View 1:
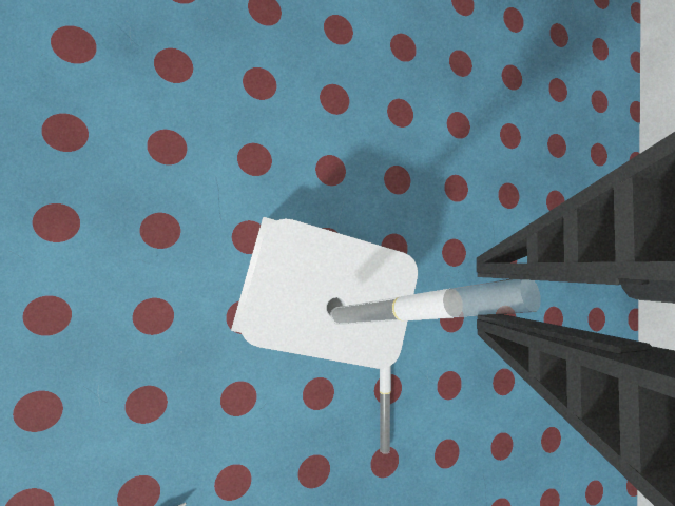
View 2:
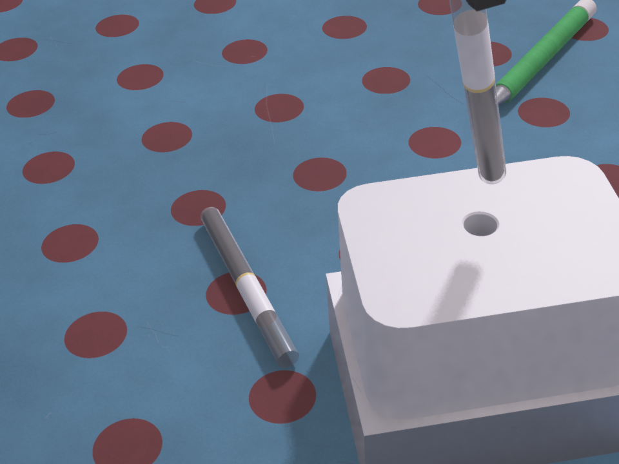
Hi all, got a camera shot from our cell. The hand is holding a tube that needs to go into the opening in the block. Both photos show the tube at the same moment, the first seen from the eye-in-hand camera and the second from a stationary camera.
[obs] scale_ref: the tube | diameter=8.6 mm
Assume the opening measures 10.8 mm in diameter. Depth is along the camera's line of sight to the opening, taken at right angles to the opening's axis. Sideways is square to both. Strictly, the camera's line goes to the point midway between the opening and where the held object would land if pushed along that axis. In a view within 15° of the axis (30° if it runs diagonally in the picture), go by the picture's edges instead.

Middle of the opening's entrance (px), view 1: (336, 307)
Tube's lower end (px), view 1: (337, 315)
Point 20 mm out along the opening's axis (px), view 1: (346, 312)
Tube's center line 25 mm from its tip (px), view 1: (367, 312)
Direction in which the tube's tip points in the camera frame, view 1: [-0.53, 0.22, 0.82]
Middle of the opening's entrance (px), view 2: (480, 223)
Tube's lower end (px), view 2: (492, 173)
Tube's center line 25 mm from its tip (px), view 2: (485, 126)
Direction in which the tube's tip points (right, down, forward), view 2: [0.23, 0.50, 0.83]
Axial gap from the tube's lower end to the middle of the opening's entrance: 17.8 mm
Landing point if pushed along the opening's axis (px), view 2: (489, 216)
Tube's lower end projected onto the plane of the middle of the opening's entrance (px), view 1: (329, 310)
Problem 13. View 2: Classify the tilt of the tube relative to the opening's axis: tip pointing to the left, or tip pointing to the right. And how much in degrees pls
7° right
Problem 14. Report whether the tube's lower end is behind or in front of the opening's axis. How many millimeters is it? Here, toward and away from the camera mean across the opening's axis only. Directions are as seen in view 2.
3.6 mm behind
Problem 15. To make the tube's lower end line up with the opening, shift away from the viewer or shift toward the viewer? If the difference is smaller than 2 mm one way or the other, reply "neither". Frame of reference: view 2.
Toward
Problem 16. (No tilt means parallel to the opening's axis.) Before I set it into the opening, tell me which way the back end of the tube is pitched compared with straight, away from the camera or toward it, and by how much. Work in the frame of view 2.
Toward the camera by 18°
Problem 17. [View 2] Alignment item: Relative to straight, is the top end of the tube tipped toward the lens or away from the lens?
The top end is tipped 18° toward the lens.
